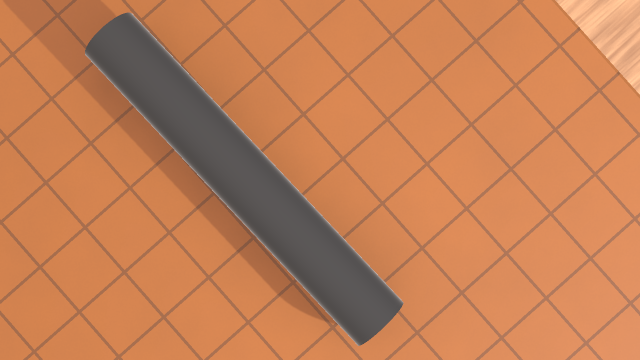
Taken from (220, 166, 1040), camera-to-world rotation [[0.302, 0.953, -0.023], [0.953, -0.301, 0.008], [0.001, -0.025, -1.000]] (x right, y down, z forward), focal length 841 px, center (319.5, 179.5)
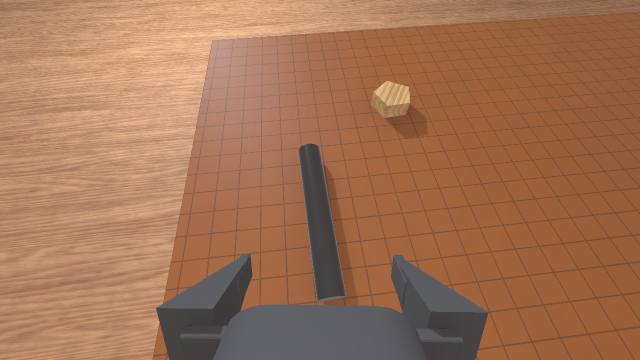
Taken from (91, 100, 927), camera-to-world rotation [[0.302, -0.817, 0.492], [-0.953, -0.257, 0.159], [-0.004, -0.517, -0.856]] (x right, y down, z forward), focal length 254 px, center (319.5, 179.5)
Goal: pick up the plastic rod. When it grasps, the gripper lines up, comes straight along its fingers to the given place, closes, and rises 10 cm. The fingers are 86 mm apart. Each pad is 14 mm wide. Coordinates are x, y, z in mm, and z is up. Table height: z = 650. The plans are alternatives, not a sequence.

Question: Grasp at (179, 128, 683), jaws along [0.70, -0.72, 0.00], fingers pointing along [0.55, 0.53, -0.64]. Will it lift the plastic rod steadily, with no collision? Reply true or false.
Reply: false

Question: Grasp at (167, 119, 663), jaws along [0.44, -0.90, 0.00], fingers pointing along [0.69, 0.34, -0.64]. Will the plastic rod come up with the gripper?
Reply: Yes

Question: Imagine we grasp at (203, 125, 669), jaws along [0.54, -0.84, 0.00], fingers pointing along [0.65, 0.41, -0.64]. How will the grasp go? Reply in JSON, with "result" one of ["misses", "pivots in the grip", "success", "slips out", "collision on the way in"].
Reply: {"result": "success"}

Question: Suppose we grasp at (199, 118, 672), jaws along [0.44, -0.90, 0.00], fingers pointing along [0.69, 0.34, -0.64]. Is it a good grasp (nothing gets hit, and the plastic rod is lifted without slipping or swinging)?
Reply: Yes.
